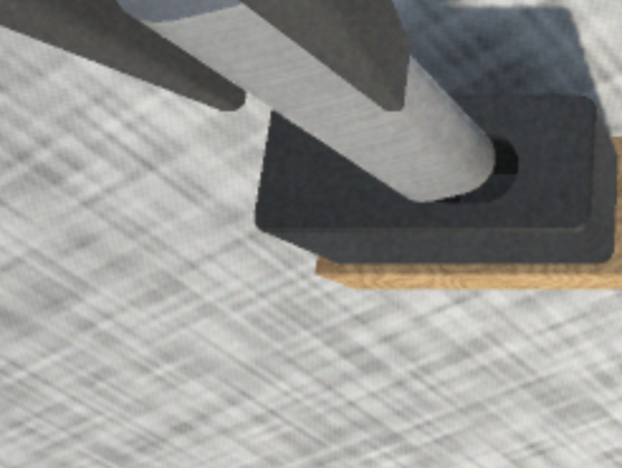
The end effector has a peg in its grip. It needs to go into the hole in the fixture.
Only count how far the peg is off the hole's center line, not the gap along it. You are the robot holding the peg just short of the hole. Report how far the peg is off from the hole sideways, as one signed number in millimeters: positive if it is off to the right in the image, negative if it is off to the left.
-3.1 mm

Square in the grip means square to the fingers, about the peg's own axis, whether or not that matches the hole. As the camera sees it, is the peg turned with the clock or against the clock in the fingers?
against

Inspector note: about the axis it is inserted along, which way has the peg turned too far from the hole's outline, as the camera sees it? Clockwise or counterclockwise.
counterclockwise

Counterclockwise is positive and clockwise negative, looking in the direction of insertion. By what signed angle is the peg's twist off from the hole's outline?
+14°

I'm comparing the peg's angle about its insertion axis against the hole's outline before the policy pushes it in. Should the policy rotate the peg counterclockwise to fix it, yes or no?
No.

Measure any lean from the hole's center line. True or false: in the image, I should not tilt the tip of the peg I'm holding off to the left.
False

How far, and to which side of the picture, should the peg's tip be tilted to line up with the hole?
2° to the left

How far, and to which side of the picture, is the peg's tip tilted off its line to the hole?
2° to the right
